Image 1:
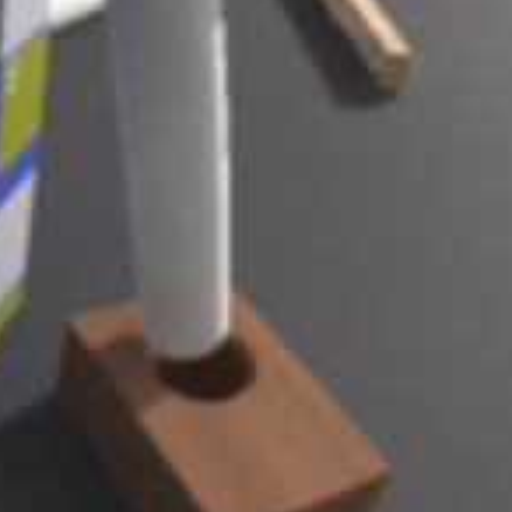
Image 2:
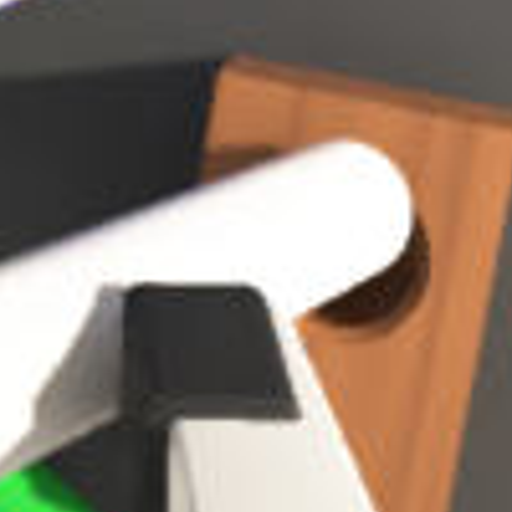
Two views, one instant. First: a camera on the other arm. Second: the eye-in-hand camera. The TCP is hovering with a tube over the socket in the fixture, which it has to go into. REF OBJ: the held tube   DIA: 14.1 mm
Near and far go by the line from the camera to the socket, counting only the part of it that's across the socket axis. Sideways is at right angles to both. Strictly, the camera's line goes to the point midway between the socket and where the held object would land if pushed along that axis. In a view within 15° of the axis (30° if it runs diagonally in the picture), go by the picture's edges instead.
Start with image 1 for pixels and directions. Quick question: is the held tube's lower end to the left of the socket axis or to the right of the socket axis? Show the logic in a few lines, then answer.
Tip at (184, 322), socket at (202, 361)
Gap along the axis ≈ 3.5 mm
Pushed straight in, it lands at (180, 339)
Its miss has a component of 27.0 px to the left
Scale that way ≈ 6.19 px/mm
Offset = 27.0 / 6.19 = 4.4 mm
Answer: Left
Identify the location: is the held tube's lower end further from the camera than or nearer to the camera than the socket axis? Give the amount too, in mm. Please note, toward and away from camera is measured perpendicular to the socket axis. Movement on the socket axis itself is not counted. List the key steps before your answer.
Tip at (184, 322), socket at (202, 361)
Gap along the axis ≈ 3.5 mm
Pushed straight in, it lands at (180, 339)
Its miss has a component of 15.8 px further from the camera
Scale that way ≈ 4.13 px/mm
Offset = 15.8 / 4.13 = 3.8 mm
Answer: Further, 3.8 mm
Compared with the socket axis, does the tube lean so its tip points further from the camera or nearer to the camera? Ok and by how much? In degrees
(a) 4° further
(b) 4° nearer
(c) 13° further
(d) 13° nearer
c
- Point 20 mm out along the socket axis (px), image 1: (228, 260)
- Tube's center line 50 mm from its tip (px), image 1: (168, 69)
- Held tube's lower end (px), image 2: (342, 208)
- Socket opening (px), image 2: (340, 257)
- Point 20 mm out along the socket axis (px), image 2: (328, 298)
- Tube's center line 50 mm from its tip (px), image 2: (135, 304)
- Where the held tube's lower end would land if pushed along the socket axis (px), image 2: (344, 202)
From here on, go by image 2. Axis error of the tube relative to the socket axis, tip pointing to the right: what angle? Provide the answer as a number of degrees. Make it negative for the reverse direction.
16
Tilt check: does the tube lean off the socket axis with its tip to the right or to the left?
Right
